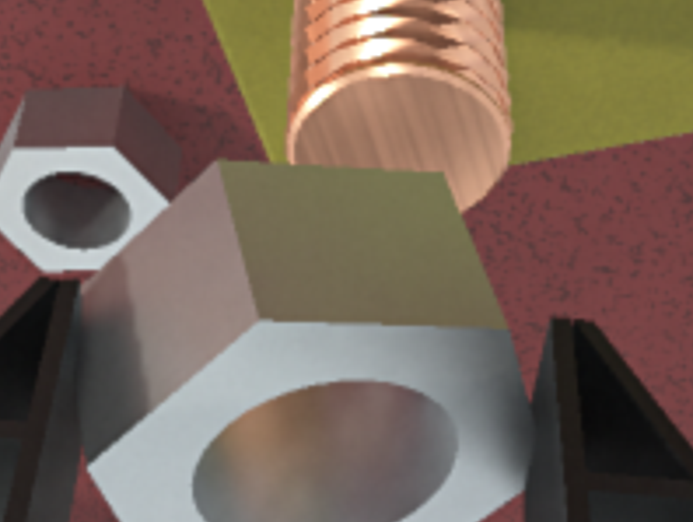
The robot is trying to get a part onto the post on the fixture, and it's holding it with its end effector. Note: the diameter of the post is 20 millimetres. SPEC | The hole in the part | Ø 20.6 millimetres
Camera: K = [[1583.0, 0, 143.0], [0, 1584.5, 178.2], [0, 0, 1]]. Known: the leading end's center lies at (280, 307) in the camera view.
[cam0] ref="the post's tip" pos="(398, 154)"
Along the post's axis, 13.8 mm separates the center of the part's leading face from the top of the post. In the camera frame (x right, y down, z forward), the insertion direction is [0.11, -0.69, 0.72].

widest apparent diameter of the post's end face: 210 px
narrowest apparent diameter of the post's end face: 152 px
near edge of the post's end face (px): (402, 74)
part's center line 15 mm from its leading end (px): (319, 449)
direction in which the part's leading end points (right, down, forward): [-0.14, -0.67, 0.73]
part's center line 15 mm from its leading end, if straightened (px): (271, 453)
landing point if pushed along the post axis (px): (287, 192)
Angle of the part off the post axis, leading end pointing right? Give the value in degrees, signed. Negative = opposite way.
-14
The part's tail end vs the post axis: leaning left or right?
right
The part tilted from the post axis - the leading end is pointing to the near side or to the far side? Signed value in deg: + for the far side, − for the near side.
1
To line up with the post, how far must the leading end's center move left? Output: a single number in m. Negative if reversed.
-0.0096
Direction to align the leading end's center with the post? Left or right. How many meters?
right, 0.0096 m
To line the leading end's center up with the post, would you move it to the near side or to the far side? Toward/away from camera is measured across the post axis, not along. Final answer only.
near side
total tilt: 14 degrees
